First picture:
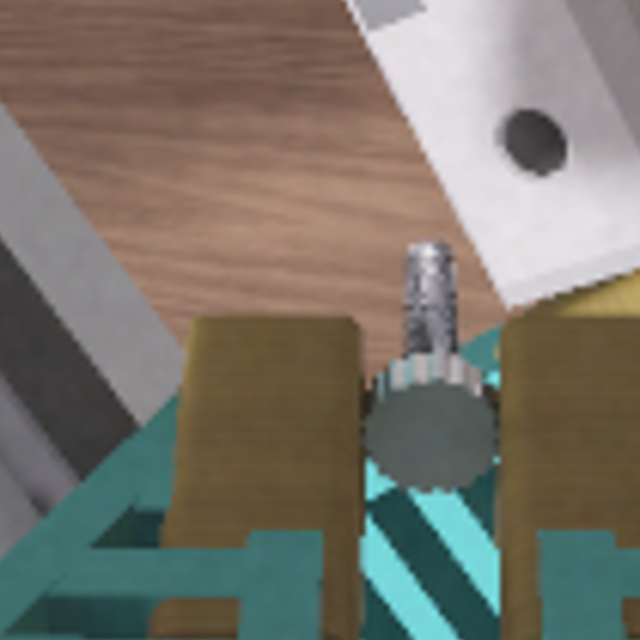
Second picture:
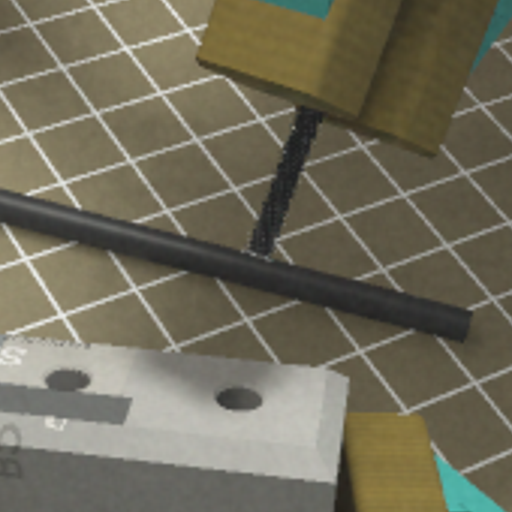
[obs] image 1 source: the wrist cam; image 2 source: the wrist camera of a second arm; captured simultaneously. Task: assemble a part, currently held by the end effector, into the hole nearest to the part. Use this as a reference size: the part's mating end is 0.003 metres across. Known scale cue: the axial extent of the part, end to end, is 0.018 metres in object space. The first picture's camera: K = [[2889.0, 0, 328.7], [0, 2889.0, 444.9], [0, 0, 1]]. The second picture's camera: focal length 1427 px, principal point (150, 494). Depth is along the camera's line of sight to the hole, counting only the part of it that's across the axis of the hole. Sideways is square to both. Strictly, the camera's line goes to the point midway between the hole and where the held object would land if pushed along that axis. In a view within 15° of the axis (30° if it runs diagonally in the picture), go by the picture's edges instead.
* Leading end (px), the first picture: (431, 261)
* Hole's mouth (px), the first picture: (531, 145)
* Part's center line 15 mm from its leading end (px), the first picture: (431, 408)
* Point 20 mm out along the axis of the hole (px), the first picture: (364, 297)
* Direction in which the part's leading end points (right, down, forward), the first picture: [0.03, -0.56, 0.83]
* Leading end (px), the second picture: (257, 255)
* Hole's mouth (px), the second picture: (239, 396)
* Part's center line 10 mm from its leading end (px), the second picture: (297, 148)
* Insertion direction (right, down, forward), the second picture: [-0.01, 0.80, 0.60]
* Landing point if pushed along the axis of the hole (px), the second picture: (248, 392)
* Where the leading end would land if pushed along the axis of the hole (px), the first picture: (549, 151)

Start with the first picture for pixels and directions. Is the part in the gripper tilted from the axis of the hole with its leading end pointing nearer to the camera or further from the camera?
Further

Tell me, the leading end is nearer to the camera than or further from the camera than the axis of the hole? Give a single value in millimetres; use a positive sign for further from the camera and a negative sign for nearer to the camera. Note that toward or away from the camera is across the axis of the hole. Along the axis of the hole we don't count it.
-0.7

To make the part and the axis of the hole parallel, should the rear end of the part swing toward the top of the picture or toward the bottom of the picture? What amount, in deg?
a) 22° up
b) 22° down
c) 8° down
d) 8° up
a

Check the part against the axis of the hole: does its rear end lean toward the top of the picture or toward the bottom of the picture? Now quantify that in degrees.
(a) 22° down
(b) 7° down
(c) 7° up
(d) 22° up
a

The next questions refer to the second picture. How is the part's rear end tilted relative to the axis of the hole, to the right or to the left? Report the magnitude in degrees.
Right, 17°

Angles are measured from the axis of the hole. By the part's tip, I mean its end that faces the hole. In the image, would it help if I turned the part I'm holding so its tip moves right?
Yes

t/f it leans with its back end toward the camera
false

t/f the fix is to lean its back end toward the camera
true
